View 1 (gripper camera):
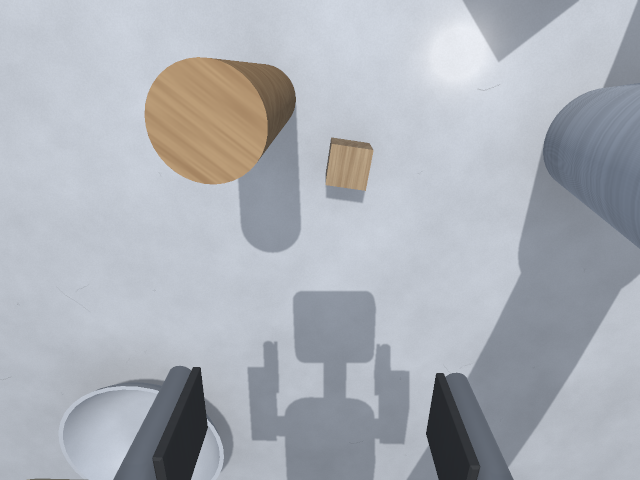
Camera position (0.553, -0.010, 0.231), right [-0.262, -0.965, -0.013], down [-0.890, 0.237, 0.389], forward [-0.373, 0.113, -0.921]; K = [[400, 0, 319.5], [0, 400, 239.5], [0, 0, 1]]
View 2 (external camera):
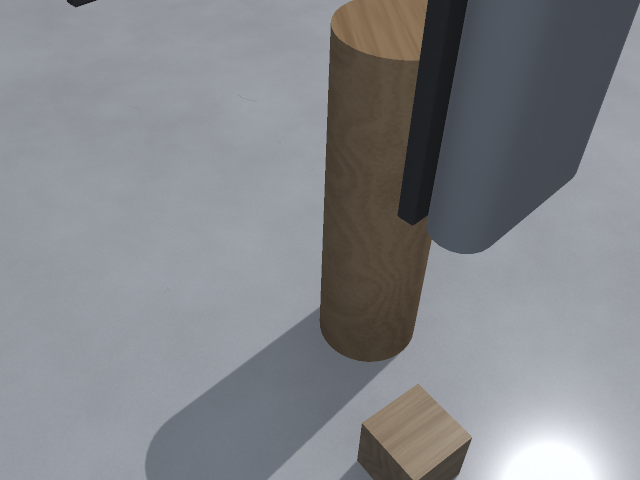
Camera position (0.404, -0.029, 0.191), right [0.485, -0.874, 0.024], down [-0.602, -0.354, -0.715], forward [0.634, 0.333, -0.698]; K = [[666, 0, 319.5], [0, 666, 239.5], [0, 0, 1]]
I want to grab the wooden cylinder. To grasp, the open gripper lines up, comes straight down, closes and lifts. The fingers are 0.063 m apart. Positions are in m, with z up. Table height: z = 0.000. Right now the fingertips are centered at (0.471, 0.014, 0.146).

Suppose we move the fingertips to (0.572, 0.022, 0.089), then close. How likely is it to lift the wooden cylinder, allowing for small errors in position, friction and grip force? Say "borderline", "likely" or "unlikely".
unlikely

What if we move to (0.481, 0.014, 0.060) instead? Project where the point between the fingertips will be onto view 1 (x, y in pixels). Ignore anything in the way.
(315, 246)
